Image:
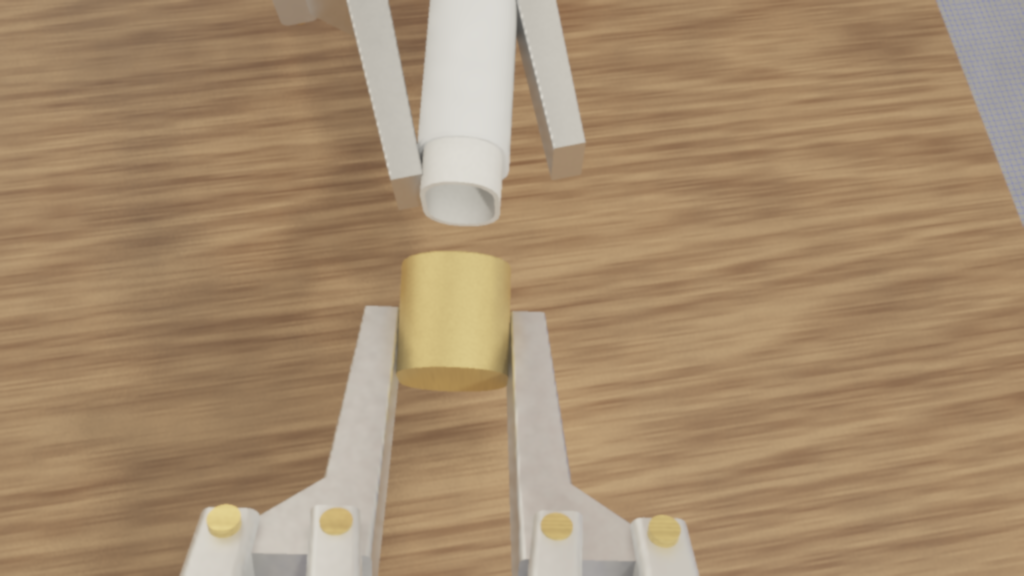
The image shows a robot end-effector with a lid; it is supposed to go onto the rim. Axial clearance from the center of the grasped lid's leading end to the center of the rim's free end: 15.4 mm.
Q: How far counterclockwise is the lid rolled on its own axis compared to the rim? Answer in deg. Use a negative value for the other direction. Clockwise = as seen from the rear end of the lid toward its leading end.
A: -2.3

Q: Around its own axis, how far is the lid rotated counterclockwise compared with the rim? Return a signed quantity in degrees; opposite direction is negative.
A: -2.3

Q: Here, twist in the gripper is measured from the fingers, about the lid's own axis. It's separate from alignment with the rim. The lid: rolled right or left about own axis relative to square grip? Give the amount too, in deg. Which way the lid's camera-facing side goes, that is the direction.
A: Left, 1.7°

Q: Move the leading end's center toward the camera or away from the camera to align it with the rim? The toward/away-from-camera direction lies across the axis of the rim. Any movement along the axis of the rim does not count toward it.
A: Away

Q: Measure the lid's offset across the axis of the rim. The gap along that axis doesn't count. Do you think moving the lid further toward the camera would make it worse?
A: Yes

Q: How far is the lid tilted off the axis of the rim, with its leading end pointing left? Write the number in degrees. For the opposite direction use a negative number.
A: 1.8

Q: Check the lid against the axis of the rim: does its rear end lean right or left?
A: Right

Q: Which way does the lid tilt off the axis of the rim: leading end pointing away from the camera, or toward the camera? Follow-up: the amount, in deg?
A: Toward, 3.5°

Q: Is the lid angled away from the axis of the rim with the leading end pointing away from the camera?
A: No

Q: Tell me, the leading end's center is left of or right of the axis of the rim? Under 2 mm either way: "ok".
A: ok

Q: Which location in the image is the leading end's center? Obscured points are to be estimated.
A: [456, 271]

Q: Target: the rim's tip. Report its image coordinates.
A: [460, 205]

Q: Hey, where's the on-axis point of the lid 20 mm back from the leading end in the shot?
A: [452, 377]

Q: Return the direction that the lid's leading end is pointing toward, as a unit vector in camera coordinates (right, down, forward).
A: [0.02, -0.96, 0.27]

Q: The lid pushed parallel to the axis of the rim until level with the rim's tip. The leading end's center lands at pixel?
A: [462, 196]

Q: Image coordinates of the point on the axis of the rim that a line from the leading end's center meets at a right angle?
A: [455, 278]
